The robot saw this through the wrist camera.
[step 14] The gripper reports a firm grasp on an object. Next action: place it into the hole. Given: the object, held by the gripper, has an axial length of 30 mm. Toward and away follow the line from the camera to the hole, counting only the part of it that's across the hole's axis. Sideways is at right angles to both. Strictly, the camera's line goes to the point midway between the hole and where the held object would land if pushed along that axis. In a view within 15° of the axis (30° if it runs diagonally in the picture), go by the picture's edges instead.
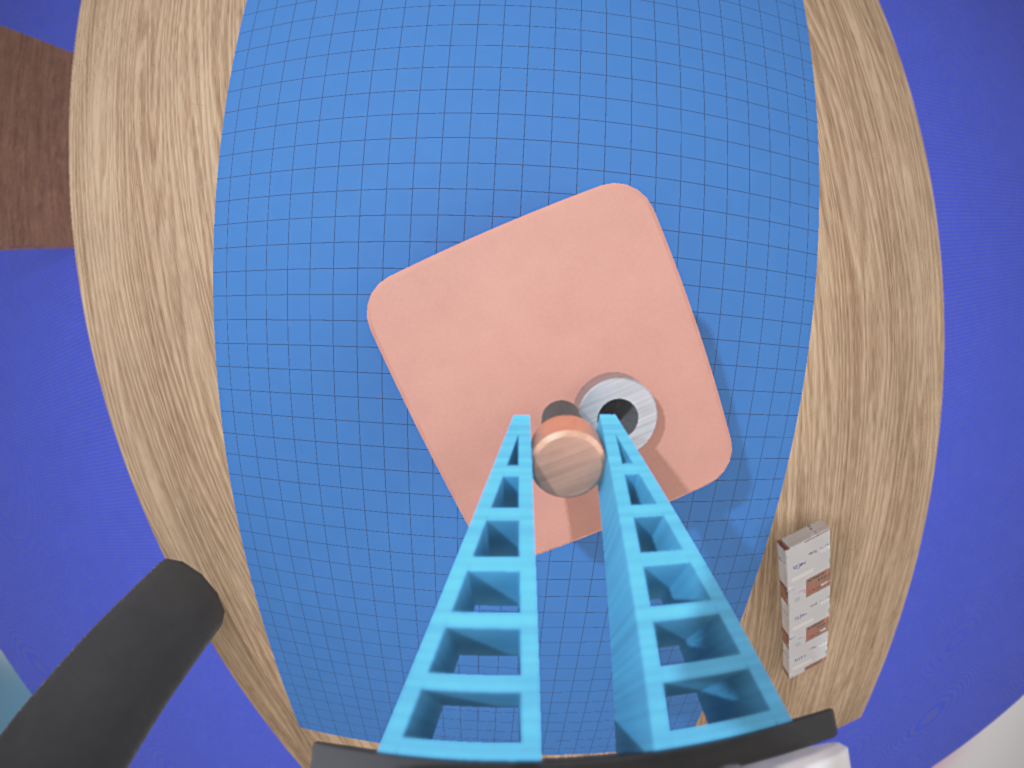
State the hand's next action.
Tilt the object's back end 4° right and 2° closer to the camera, pivoting on its leading end. Shift the object 14.2 mm right and 9.5 mm farther from the camera. Then guide it straight in.

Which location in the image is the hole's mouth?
(618, 419)

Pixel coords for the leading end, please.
(561, 418)

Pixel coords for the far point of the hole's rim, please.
(626, 436)

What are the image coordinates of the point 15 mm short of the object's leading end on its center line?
(564, 440)

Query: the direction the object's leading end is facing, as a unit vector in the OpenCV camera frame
[0.04, -0.29, 0.96]

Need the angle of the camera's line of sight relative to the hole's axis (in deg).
21

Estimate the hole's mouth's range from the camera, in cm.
13.8 cm

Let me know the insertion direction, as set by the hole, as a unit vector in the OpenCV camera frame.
[0.00, -0.22, 0.97]

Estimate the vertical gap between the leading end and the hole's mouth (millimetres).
3.1

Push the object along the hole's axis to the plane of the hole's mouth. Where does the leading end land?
(559, 415)

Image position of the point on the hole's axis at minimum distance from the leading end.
(620, 422)
